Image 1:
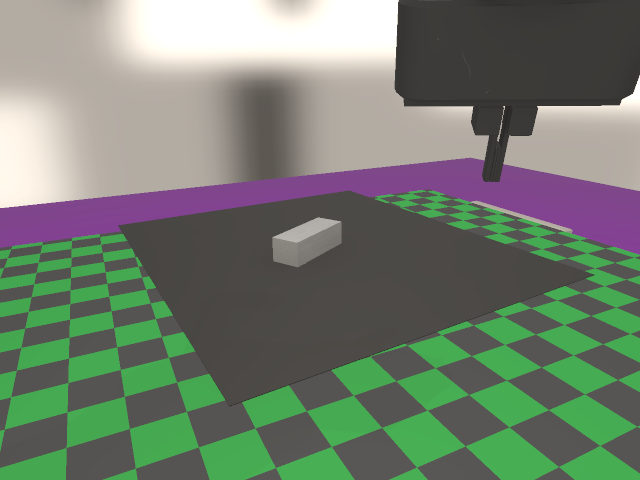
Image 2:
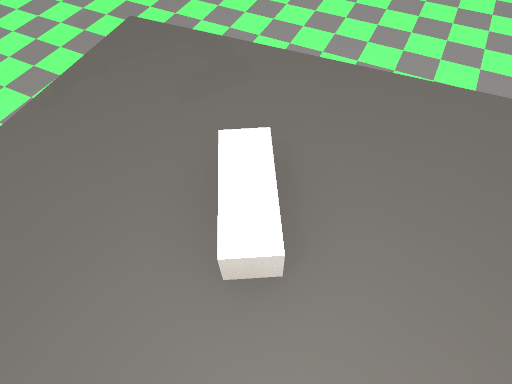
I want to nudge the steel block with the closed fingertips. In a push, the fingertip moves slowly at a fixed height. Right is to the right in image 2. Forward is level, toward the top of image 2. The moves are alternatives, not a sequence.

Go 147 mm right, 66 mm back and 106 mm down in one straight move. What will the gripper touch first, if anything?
The table

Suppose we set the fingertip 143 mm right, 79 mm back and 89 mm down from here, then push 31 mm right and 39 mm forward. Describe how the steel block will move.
It slides, and turns counterclockwise by about 20° (seen from above).

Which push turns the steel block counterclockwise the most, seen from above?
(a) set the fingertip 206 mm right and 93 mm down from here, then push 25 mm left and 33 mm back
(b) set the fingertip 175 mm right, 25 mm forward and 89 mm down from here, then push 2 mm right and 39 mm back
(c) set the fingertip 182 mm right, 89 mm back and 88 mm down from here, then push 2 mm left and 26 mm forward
(a)
